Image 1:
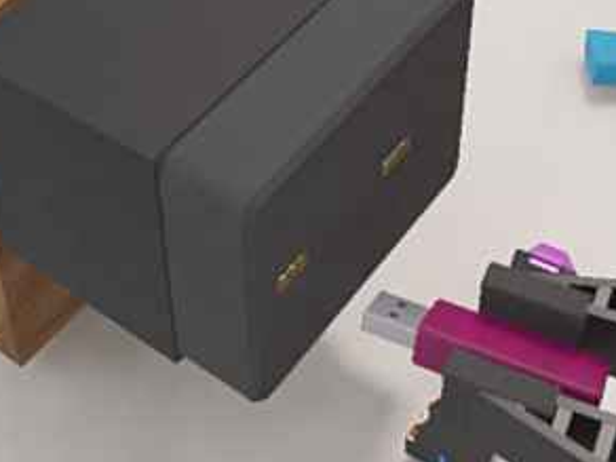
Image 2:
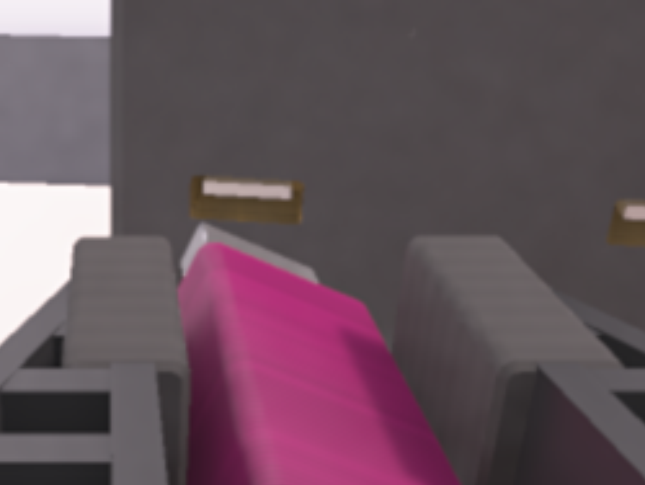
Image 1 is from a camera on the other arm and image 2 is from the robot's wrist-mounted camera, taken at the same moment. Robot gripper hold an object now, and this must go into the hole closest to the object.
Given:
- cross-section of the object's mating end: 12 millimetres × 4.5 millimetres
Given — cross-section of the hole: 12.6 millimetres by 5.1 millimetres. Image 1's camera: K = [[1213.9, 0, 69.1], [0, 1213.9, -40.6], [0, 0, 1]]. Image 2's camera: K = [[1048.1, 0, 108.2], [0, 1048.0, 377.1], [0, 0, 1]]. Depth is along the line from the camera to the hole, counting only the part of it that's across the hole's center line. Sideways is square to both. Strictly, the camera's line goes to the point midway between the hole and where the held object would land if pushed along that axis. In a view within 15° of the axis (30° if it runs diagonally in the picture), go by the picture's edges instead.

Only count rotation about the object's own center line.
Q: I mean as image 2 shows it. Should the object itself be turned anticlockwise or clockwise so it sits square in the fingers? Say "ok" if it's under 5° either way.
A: anticlockwise

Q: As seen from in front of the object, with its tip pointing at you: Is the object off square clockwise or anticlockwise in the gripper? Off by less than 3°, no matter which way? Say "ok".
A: anticlockwise

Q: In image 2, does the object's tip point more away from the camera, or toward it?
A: away
